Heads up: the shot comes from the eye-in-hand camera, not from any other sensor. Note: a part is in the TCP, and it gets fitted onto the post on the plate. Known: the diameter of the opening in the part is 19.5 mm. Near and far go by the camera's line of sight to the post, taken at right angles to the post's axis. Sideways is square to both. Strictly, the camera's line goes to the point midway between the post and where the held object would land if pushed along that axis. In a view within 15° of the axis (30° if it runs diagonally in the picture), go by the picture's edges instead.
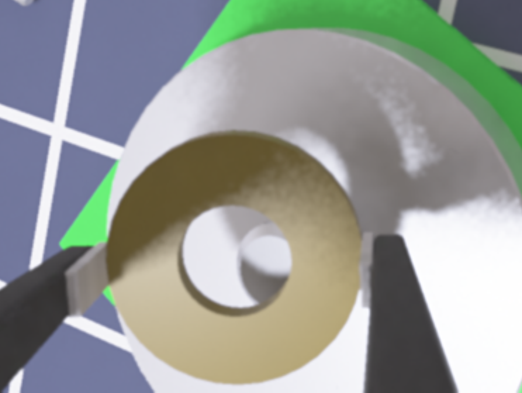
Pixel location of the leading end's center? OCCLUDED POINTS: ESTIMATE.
(238, 253)
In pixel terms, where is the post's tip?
(272, 272)
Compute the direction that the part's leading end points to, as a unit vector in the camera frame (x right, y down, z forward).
[0.02, -0.10, 0.99]
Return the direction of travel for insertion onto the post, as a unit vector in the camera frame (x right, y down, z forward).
[0.35, -0.05, 0.94]
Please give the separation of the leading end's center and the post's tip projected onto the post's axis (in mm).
11.3
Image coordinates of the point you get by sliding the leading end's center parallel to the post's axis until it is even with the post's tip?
(269, 236)
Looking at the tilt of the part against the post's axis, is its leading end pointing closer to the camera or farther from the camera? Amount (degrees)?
15 deg farther
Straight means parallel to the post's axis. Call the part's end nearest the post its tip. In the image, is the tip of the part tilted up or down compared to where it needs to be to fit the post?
up
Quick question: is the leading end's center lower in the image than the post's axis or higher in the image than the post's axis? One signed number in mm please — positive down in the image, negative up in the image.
-6.1
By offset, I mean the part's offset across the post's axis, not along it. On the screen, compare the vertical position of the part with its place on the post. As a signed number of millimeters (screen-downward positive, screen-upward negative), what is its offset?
-6.1 mm
